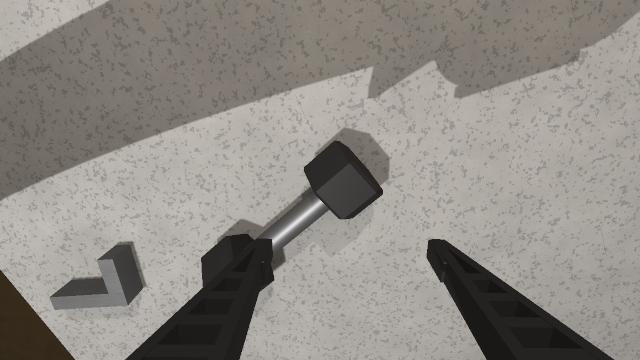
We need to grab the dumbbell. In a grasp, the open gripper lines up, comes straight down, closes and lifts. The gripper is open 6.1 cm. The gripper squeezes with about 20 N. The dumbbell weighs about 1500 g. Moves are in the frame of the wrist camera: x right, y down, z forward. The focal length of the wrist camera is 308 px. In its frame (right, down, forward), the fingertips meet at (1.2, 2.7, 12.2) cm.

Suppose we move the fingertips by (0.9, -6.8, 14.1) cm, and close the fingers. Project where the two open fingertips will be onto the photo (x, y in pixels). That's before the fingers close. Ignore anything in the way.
(308, 131) and (379, 131)

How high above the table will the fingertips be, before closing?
3.7 cm

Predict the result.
The fingers miss it, and close on air.

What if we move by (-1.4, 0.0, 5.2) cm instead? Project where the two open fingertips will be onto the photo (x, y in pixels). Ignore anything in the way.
(261, 227) and (369, 227)

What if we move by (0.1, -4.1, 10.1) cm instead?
(296, 160) and (380, 160)

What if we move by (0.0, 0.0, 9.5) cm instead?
(293, 218) and (380, 218)

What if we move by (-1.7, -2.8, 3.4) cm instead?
(249, 176) and (369, 176)

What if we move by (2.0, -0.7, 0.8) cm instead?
(323, 225) and (468, 226)

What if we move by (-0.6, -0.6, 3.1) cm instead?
(269, 222) and (392, 222)

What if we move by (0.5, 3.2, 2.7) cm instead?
(290, 301) and (417, 302)

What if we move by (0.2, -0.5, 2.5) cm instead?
(284, 225) and (412, 225)
